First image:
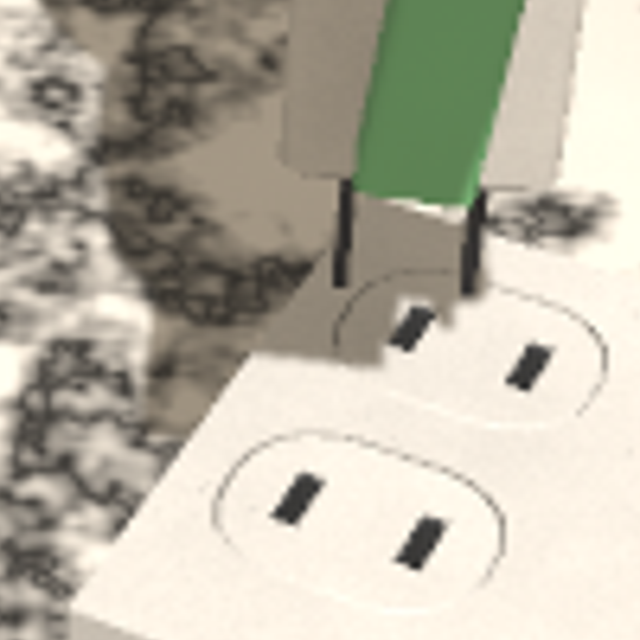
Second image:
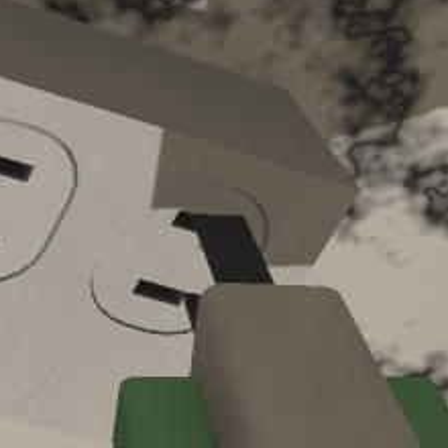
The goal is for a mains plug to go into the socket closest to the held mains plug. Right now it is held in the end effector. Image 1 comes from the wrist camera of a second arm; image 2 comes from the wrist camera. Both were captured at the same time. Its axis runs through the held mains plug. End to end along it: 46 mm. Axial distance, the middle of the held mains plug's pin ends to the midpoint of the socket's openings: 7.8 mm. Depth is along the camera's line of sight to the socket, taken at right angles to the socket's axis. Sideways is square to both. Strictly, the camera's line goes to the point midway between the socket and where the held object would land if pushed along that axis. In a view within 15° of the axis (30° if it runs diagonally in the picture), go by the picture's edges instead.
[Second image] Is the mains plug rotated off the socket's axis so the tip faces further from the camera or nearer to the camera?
further

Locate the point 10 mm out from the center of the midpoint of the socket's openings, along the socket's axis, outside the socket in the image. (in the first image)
(482, 269)

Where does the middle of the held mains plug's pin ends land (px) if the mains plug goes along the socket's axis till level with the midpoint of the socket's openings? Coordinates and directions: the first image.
(396, 333)

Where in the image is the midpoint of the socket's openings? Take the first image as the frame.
(470, 347)

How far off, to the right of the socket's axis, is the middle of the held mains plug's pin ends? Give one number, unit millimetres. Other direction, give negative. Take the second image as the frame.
+4.2

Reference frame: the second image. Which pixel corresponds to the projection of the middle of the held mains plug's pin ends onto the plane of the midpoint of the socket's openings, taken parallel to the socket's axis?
(192, 215)

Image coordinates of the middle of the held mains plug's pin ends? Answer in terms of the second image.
(212, 257)

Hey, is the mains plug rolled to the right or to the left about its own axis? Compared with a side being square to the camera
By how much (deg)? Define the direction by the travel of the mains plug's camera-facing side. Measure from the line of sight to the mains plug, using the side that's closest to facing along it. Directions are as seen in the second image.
22.3° right

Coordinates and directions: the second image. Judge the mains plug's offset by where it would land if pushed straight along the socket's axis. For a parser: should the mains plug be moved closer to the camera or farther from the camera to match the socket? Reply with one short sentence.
It should be moved farther from the camera.

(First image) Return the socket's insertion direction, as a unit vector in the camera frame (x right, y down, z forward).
[-0.04, 0.78, 0.63]

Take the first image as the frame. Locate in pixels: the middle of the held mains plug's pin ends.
(404, 273)

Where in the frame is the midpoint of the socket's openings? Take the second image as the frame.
(179, 259)

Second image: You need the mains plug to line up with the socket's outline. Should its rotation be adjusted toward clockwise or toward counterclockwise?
It should be adjusted toward clockwise.

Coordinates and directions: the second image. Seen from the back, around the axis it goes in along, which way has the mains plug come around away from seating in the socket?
Counterclockwise

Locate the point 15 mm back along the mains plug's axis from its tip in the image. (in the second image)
(248, 353)

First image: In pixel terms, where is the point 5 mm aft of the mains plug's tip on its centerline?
(408, 235)

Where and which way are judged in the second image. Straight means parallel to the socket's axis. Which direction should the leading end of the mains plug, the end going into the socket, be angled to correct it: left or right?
left
